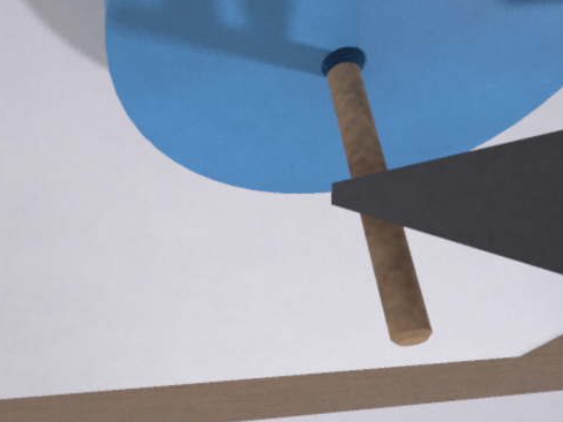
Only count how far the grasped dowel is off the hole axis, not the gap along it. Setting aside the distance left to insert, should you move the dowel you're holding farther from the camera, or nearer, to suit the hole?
Nearer
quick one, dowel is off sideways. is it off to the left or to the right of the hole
to the left
